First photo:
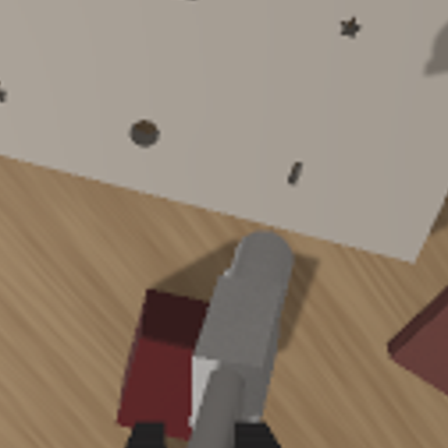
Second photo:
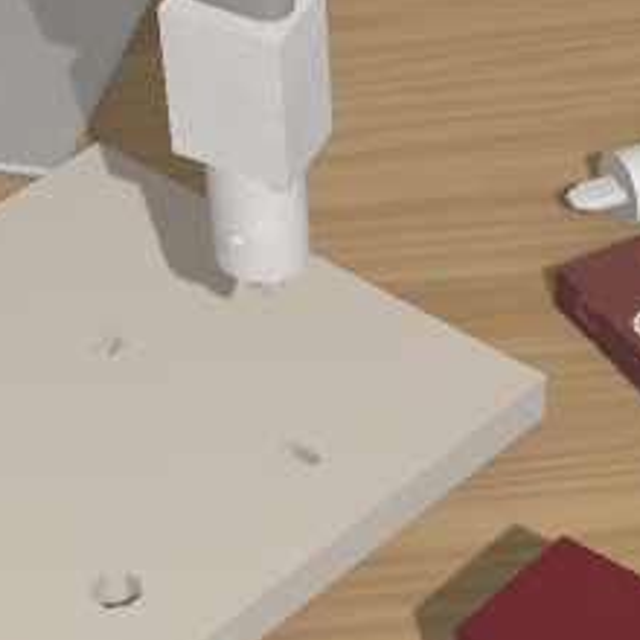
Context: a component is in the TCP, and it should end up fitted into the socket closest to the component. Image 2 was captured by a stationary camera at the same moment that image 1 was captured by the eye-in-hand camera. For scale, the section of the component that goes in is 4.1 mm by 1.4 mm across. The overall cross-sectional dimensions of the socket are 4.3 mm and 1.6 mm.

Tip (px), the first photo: (270, 235)
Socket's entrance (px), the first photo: (295, 173)
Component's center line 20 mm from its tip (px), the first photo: (248, 317)
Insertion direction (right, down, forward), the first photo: [0.09, -0.54, 0.84]
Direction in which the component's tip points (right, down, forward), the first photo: [0.24, -0.56, 0.79]
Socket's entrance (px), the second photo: (300, 452)
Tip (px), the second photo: (264, 293)
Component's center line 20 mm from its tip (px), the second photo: (252, 136)
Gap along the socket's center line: 22 mm
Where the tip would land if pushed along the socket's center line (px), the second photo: (269, 475)
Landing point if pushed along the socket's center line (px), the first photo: (268, 166)
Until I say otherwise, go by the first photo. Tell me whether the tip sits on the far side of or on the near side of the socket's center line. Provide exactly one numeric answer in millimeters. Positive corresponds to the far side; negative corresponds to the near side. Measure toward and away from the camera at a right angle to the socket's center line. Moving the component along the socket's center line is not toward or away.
-2
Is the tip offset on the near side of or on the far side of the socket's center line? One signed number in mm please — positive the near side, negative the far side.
2
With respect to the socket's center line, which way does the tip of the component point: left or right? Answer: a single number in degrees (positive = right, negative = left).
9
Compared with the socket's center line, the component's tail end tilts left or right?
Left
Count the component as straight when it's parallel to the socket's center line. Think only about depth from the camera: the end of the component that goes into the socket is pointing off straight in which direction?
Toward the camera
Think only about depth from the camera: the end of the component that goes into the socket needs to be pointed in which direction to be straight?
Away from the camera
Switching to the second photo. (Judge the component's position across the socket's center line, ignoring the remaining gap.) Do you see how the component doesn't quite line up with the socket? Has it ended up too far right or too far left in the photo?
It's ended up too far left.
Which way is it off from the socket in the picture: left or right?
Left
